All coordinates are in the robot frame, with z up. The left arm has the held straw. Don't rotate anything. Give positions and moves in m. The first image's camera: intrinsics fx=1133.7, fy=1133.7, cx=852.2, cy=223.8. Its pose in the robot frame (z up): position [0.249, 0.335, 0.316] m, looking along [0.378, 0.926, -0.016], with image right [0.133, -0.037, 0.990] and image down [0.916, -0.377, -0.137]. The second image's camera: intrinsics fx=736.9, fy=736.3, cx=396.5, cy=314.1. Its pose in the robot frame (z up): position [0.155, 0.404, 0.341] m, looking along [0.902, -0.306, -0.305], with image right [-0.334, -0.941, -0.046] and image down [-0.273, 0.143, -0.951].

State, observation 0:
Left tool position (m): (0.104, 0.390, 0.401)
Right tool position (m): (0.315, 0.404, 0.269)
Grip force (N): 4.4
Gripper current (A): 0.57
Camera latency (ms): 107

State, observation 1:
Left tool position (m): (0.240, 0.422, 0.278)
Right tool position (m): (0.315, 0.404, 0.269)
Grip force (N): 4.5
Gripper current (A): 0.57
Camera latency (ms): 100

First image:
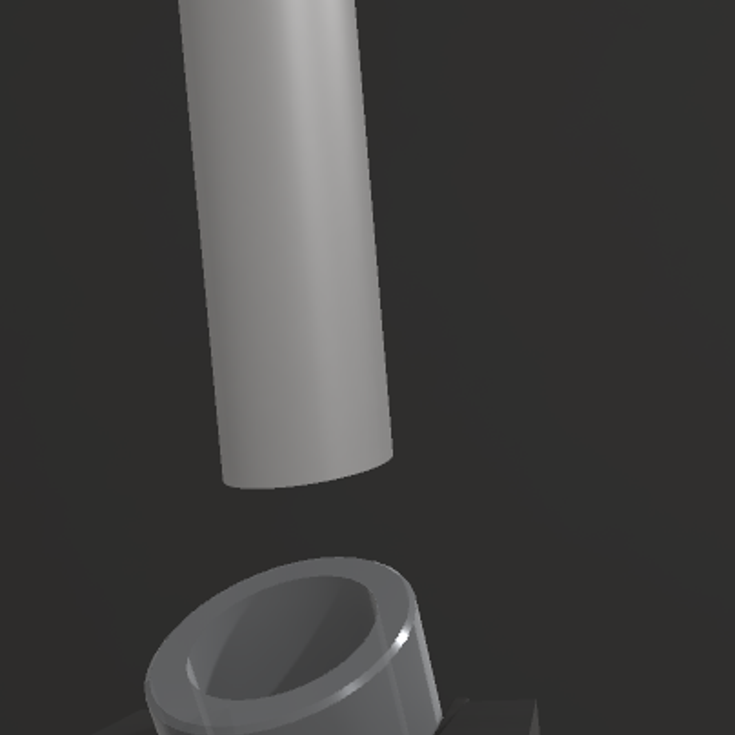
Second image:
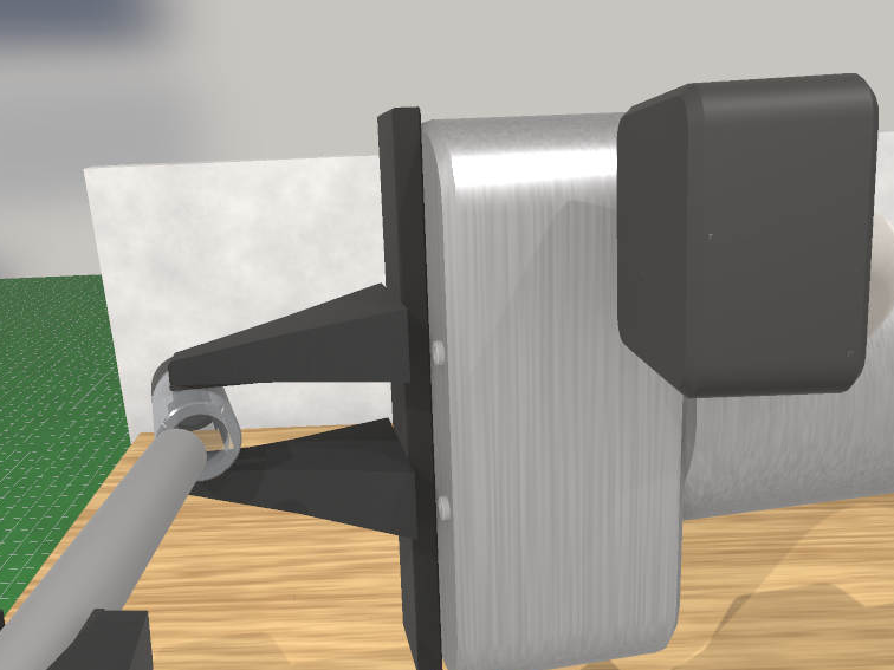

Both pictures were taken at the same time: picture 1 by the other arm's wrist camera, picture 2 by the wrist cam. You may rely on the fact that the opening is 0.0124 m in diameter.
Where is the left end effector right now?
(0.240, 0.422, 0.278)

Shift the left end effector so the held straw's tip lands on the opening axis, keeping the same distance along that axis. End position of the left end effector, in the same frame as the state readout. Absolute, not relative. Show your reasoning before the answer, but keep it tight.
Now at (0.240, 0.422, 0.278)
Move by (0.000, -0.005, -0.002)
x: 0.240 + 0.000 = 0.240
y: 0.422 - 0.005 = 0.417
z: 0.278 - 0.002 = 0.276
Final answer: (0.240, 0.417, 0.276)
